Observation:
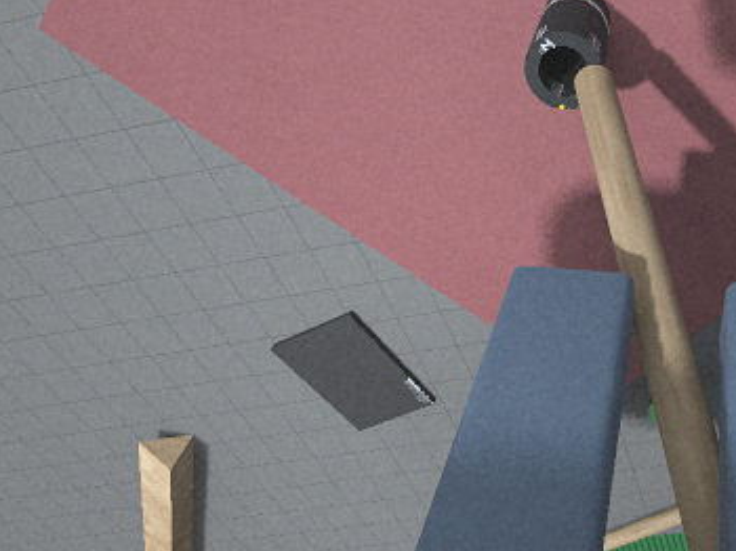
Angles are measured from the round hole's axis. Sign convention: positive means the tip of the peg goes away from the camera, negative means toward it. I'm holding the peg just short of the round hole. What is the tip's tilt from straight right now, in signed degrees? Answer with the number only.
-14
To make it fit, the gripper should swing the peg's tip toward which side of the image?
Right
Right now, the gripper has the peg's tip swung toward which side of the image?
Left
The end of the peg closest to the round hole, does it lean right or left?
It leans left.
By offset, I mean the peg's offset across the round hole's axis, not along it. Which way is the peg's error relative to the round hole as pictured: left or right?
Right
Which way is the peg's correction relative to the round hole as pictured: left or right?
Left
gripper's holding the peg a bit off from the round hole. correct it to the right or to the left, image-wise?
to the left
